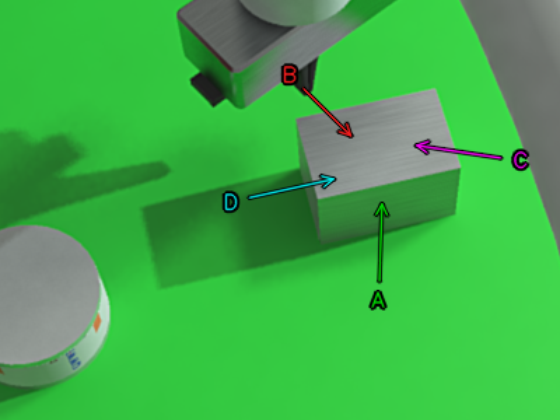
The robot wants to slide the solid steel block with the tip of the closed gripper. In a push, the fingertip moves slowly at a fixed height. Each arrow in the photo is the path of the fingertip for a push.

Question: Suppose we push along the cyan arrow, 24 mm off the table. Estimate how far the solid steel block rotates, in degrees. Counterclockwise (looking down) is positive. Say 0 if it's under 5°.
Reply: 0
